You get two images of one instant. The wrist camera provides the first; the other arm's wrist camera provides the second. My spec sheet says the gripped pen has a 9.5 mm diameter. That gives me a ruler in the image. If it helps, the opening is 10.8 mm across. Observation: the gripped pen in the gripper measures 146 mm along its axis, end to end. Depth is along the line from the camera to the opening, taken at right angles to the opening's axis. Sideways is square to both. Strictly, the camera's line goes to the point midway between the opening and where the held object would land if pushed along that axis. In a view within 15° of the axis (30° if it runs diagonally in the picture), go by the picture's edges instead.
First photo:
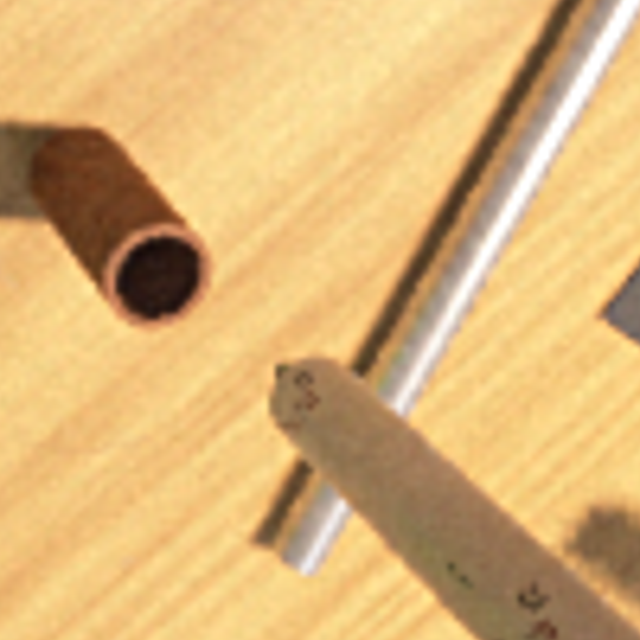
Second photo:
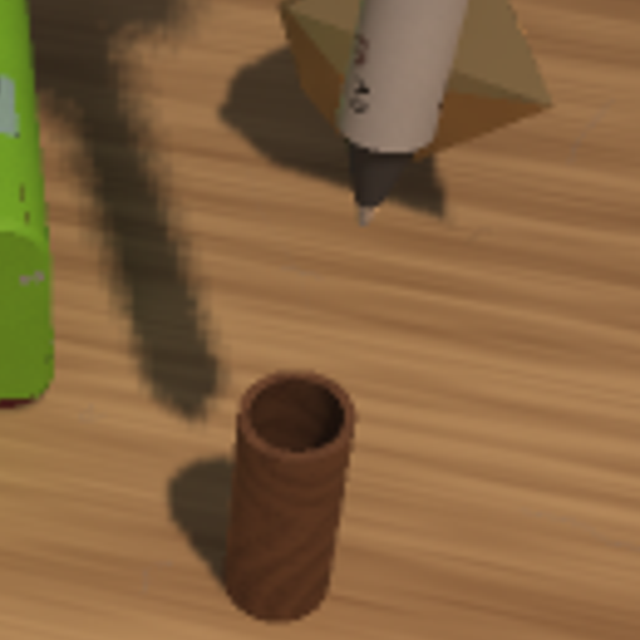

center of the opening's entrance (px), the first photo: x=159, y=277
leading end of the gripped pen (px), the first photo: x=279, y=366
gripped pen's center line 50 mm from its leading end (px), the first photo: x=459, y=542
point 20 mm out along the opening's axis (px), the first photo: x=218, y=352
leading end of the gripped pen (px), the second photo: x=362, y=223
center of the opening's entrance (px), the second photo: x=296, y=415
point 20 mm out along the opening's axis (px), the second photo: x=312, y=290
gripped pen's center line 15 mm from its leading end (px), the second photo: x=393, y=91
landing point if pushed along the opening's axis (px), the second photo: x=333, y=419
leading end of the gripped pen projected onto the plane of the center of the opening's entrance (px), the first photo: x=183, y=251
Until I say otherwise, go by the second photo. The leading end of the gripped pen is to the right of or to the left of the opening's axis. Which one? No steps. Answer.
right
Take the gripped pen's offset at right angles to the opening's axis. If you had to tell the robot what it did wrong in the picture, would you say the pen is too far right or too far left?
I'd say it's too far right.
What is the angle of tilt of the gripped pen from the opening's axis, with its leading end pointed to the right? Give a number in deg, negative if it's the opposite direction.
-4
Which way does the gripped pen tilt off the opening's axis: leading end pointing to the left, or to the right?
left
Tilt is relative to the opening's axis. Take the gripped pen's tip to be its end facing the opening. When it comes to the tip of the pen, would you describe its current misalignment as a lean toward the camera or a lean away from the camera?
Toward
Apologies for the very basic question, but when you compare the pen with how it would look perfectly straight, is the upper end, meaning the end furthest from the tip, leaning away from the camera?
Yes
